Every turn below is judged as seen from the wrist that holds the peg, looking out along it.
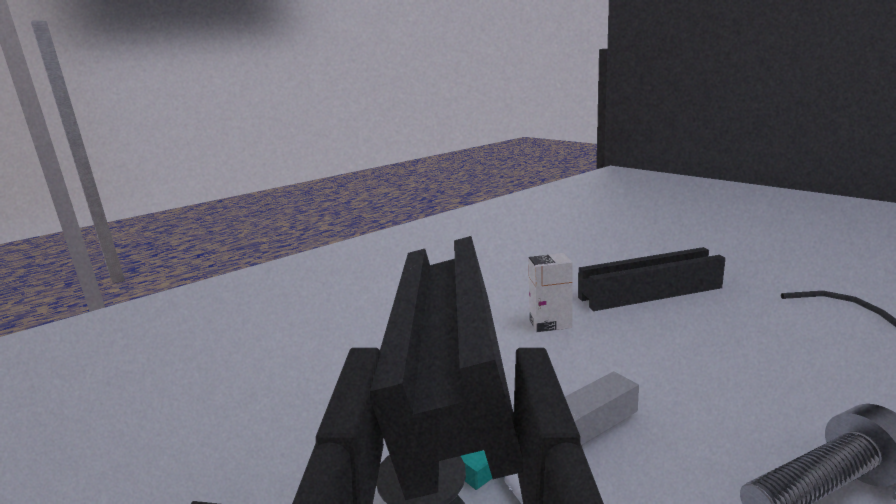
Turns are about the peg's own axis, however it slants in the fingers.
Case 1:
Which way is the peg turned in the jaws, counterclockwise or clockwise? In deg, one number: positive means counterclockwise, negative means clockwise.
16
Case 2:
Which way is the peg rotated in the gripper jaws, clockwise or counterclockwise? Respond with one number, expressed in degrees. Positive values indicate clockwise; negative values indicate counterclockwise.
-16
